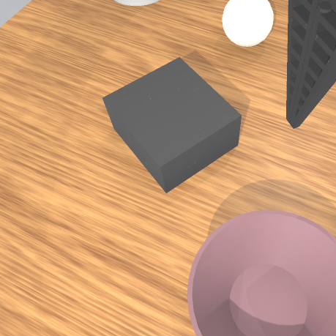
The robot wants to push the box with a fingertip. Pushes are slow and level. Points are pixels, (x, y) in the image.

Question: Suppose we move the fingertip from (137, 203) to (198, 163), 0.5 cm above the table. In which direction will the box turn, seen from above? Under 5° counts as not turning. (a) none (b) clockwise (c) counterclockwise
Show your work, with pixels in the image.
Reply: In the image, it goes mostly right.
The center of mass is at (173, 122). Projected to the push's height, it's at (174, 134).
The push's line passes below the center of mass.
Pushing right, below the center of mass, turns it counterclockwise.
Answer: c
